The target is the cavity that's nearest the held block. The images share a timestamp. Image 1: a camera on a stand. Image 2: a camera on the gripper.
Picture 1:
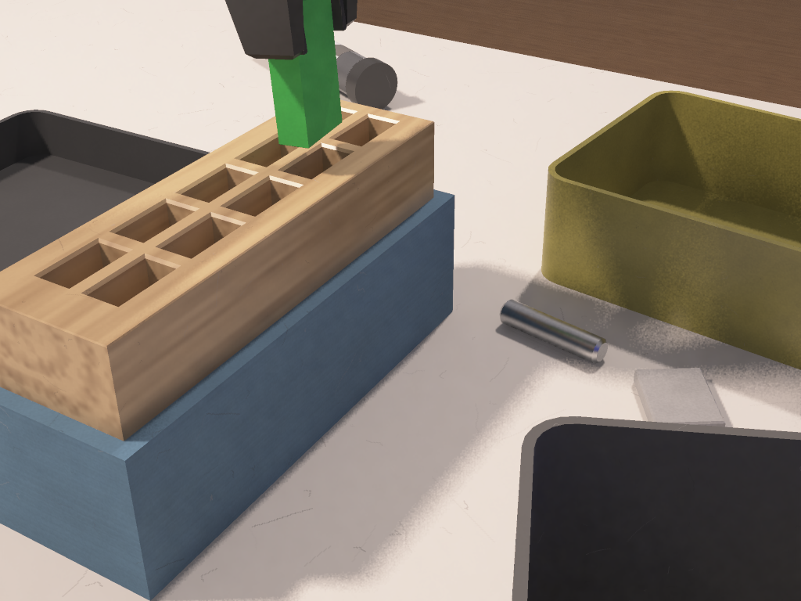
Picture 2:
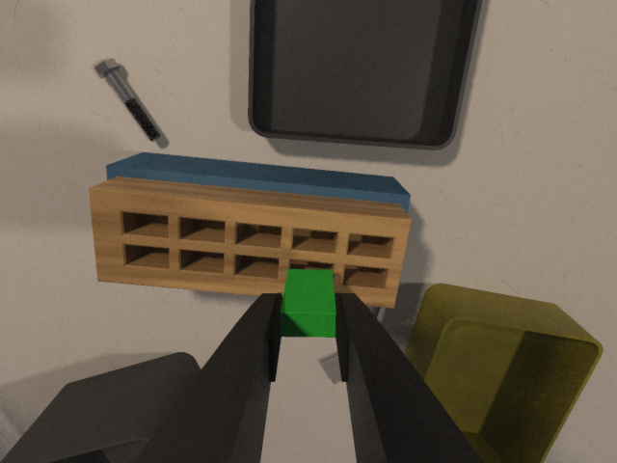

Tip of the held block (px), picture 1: (311, 133)
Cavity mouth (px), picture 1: (316, 160)
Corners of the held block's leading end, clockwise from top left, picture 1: (279, 144), (313, 118), (342, 122), (308, 148)
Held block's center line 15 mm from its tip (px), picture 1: (306, 86)
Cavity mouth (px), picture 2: (311, 272)
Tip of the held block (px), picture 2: (310, 279)
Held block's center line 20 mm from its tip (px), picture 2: (309, 298)
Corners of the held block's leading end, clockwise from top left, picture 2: (288, 269), (332, 269), (331, 289), (288, 288)
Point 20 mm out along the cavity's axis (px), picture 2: (311, 292)
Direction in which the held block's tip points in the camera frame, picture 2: [0.02, -0.29, 0.96]
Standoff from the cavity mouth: 9.1 mm
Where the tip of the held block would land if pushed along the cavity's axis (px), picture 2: (310, 270)
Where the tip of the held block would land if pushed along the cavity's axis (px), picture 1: (312, 160)

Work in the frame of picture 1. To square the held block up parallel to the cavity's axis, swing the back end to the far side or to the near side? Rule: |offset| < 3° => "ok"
ok

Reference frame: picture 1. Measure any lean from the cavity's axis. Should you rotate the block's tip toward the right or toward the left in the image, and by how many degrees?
Toward the left, 3.0°

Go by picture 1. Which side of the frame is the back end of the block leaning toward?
Left

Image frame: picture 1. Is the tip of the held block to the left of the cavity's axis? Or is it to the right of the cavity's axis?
Left

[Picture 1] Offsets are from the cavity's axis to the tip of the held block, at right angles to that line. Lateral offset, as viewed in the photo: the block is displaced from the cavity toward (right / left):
Left

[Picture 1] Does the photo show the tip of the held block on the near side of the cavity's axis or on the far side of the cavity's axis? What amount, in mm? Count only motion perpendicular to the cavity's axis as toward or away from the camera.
0.0 mm

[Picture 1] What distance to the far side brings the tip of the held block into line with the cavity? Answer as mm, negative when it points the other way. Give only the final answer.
0.0

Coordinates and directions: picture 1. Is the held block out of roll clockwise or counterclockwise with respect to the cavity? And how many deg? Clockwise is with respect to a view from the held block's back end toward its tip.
5.6° counterclockwise

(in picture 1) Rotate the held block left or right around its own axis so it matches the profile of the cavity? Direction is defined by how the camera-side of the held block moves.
Left
